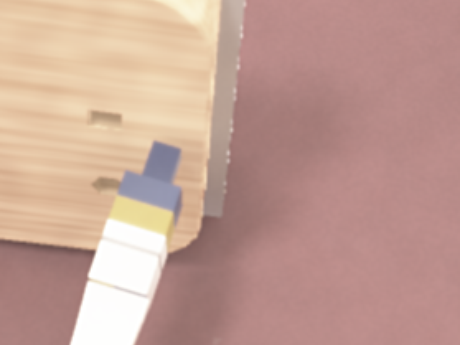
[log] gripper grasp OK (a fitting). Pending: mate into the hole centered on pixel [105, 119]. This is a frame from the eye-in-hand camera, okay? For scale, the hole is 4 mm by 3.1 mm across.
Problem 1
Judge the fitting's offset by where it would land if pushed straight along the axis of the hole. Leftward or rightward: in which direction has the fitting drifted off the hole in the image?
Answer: Rightward
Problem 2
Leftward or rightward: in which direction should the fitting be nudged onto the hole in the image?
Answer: Leftward
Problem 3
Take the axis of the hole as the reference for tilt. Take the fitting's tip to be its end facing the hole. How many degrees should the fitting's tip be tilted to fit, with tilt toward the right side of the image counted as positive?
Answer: -10°
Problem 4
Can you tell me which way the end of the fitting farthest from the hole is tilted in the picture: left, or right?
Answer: Left
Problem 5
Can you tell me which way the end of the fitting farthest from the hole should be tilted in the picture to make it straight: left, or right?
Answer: Right
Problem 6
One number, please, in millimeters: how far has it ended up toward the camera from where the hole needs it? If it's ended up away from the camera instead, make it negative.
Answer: -2.3 mm
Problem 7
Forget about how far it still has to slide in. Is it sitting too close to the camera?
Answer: No
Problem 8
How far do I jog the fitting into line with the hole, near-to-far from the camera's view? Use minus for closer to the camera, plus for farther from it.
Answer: -2.3 mm
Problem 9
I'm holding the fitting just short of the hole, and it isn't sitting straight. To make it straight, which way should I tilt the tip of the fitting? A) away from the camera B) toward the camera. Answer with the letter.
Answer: A
